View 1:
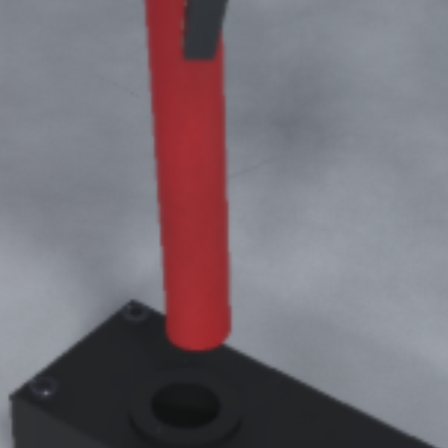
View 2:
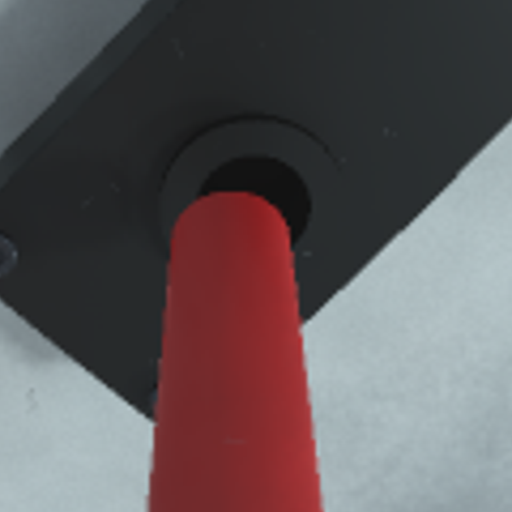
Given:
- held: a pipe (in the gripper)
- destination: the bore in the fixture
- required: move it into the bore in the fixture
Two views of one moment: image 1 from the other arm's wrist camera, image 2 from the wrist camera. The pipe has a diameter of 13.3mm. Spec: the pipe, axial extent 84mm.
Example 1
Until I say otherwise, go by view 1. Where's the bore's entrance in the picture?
(185, 405)

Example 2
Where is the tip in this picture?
(198, 329)

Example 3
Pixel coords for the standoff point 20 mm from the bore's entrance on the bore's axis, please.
(188, 332)

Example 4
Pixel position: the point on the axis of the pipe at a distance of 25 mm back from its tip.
(194, 228)

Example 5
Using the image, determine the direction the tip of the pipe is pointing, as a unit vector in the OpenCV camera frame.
[0.09, 0.74, 0.67]

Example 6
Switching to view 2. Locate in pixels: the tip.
(230, 243)

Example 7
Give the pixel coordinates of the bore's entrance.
(253, 209)

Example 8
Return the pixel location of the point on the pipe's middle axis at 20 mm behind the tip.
(232, 335)

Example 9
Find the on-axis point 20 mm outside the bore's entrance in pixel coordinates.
(262, 272)

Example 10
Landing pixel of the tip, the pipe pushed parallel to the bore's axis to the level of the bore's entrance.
(225, 190)

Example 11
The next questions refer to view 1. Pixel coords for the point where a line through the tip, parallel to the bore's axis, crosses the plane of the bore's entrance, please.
(196, 393)

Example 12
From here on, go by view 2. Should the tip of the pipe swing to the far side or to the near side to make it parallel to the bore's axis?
Far side

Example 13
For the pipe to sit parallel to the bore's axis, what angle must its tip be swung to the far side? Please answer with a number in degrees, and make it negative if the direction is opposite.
4

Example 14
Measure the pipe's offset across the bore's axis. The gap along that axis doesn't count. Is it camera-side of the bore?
Yes.

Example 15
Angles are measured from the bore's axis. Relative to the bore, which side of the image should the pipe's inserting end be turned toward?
Left

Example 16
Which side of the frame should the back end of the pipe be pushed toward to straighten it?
Right

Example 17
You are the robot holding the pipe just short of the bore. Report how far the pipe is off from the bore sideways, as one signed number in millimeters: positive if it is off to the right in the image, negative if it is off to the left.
-3.2 mm

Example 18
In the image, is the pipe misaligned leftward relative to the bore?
Yes

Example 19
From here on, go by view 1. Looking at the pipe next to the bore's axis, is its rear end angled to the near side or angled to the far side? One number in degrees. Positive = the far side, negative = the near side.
1

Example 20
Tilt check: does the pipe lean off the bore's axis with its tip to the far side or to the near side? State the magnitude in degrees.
1 deg to the near side
